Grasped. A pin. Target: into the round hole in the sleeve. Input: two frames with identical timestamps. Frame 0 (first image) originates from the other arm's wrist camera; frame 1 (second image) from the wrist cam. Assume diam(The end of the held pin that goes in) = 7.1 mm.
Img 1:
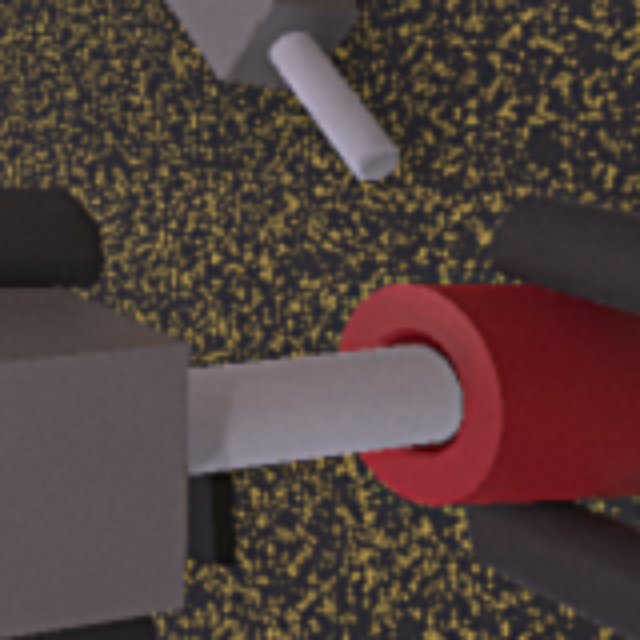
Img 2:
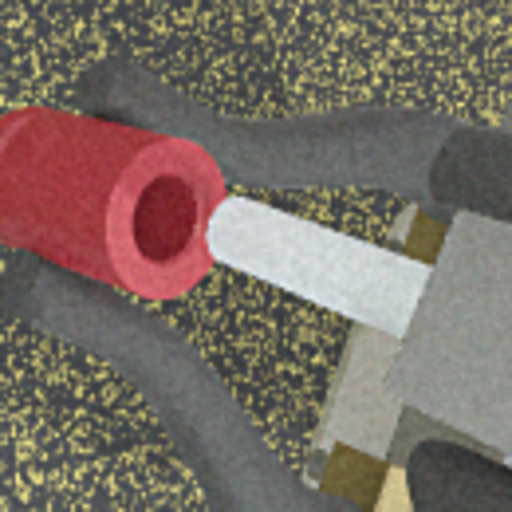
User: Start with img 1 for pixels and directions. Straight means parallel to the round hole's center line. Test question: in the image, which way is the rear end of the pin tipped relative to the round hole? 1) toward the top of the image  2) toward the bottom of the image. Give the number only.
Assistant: 2
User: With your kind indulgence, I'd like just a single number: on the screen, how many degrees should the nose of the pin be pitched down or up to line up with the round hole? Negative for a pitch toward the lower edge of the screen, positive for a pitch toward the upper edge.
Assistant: -4°
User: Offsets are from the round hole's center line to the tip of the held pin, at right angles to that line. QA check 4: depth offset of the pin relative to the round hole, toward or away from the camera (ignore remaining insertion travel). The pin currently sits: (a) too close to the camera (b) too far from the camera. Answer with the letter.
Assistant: a
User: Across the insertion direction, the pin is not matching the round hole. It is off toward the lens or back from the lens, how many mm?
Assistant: Toward the lens, 5.2 mm.
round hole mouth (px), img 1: x=413, y=392
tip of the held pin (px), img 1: x=431, y=392
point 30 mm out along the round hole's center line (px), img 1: x=80, y=398
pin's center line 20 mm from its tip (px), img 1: x=207, y=419
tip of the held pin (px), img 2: x=227, y=227
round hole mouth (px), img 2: x=168, y=219
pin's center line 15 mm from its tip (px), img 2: x=349, y=276
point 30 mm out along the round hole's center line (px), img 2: x=428, y=297
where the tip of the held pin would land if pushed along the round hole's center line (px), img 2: x=204, y=220
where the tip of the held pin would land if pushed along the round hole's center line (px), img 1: x=465, y=391
